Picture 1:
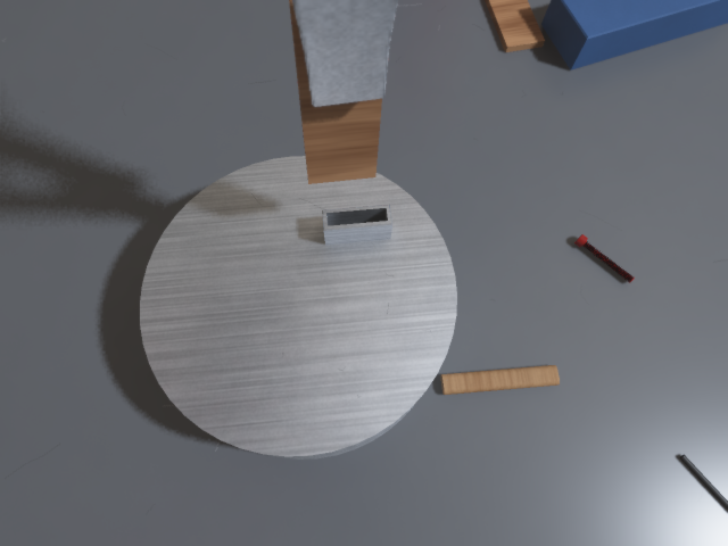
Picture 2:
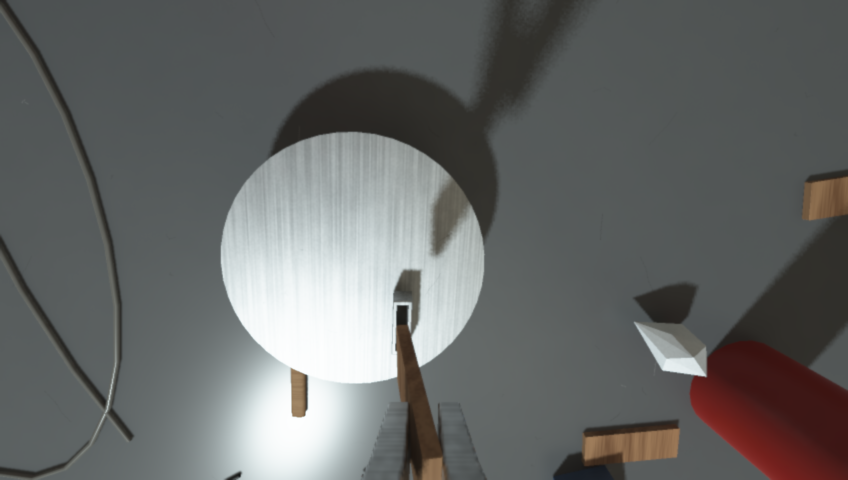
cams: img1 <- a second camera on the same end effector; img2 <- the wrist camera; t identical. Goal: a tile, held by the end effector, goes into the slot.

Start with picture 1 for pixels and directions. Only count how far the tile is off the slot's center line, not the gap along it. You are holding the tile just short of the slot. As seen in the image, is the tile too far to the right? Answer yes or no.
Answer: No
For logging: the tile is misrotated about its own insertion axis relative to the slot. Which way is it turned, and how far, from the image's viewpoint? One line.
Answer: counterclockwise 3 degrees
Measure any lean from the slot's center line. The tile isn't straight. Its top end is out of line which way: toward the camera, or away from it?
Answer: away
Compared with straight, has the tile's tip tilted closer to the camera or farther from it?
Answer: Closer to the camera.
